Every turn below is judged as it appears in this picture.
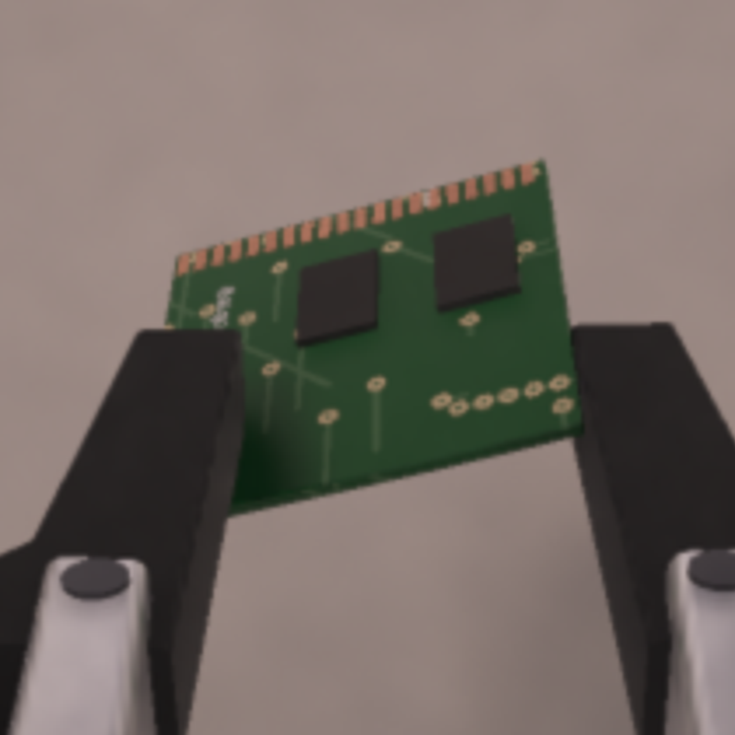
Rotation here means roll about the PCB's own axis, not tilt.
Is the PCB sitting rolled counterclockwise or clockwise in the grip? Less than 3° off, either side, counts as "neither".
counterclockwise
